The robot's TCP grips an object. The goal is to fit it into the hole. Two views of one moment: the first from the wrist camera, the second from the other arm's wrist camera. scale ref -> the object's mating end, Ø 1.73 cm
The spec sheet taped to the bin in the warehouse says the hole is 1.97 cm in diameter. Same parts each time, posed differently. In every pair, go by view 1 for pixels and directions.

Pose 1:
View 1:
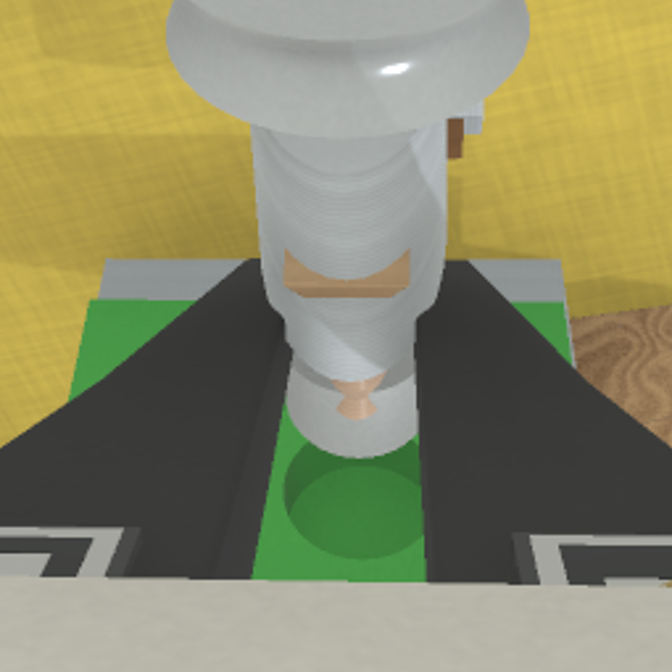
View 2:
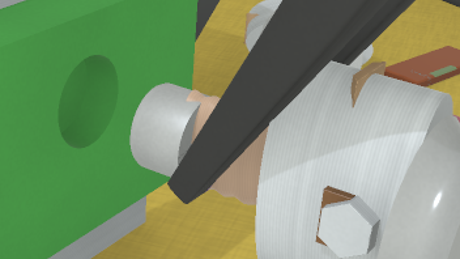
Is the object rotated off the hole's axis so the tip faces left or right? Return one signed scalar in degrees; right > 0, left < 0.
0
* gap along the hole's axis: 16.5 mm

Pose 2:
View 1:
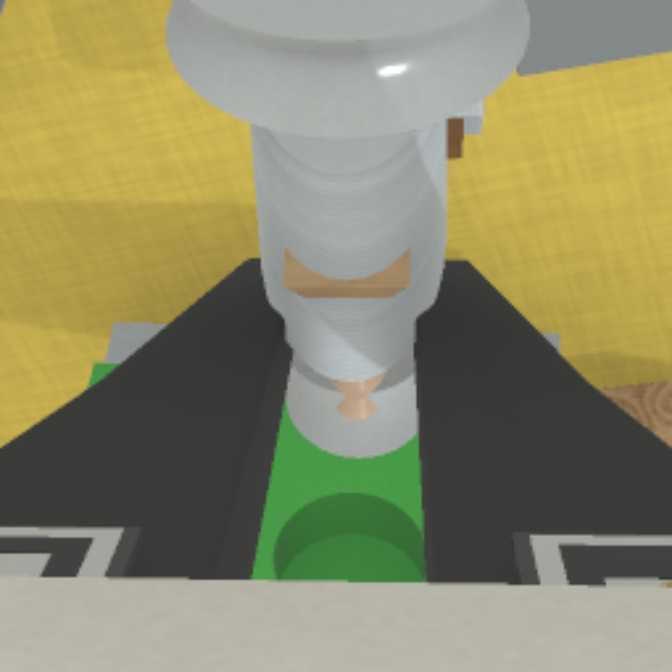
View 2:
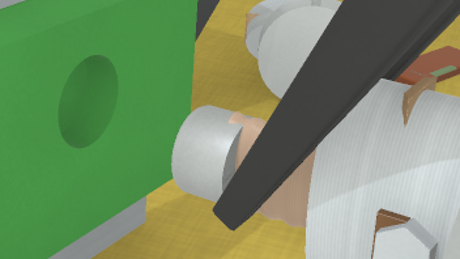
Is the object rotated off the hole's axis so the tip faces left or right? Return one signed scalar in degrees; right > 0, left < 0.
0
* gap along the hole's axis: 27.5 mm

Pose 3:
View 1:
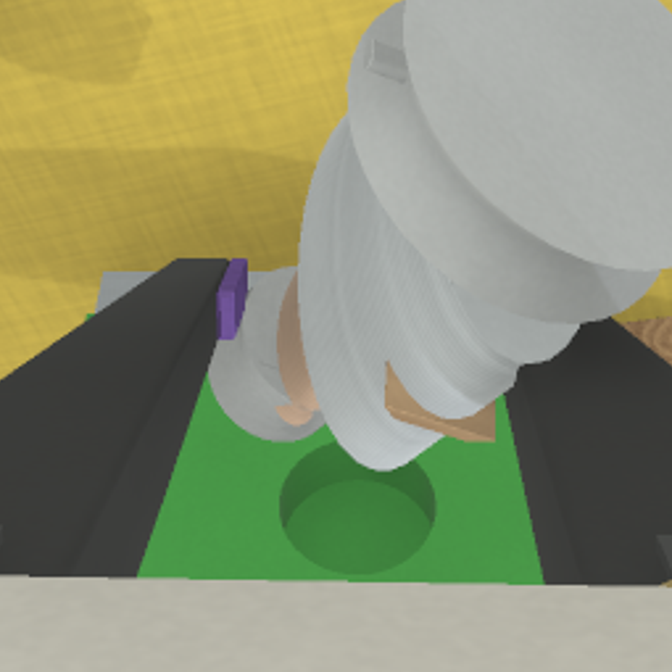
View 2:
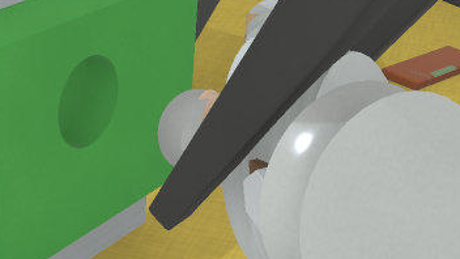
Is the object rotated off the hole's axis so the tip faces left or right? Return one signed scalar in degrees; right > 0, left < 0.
-27
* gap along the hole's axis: 19.3 mm

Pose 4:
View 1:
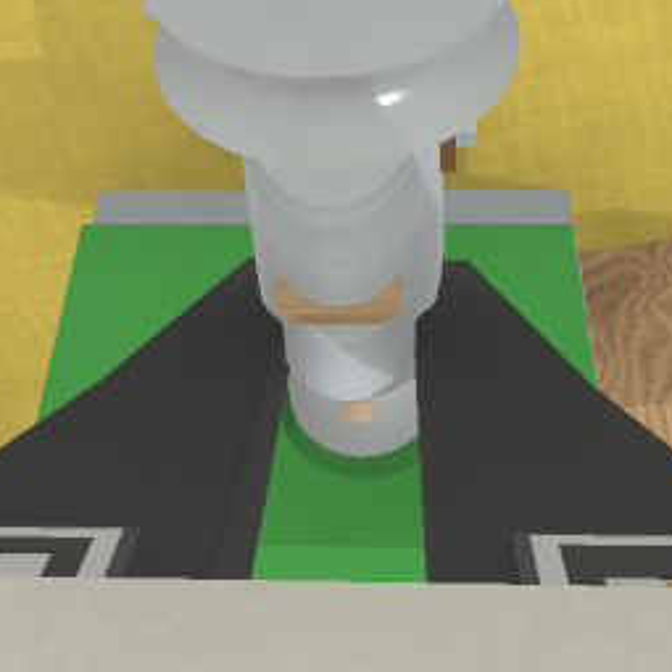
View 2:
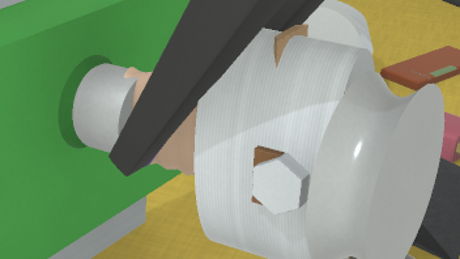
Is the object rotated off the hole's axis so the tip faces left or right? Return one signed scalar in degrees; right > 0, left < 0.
2
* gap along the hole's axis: 2.1 mm
